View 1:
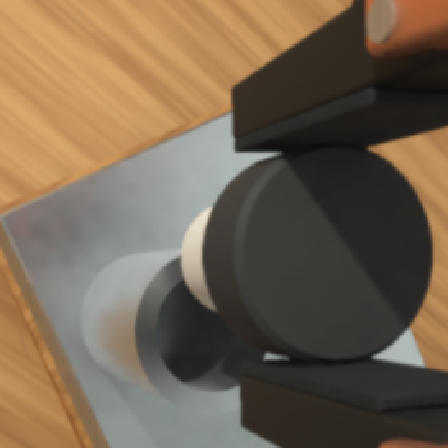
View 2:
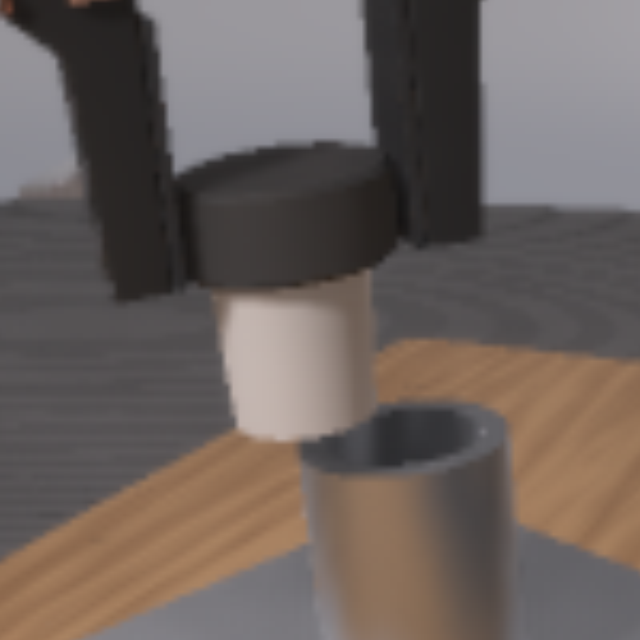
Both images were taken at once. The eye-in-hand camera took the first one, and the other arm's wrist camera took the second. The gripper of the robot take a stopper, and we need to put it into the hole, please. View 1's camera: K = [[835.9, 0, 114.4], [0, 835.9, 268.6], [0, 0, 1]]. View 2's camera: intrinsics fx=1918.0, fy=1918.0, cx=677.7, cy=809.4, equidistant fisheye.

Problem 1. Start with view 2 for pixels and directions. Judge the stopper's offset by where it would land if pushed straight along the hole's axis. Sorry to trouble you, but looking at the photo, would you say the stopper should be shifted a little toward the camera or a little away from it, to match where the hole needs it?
away
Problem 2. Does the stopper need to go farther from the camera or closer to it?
Farther from the camera, by 1 mm.
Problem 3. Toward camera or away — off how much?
1 mm toward the camera.
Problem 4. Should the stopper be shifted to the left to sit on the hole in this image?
No
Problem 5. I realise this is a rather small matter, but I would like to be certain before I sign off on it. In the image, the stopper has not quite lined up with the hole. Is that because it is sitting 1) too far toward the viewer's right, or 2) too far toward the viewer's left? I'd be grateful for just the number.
2
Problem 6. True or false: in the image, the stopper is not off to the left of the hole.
False
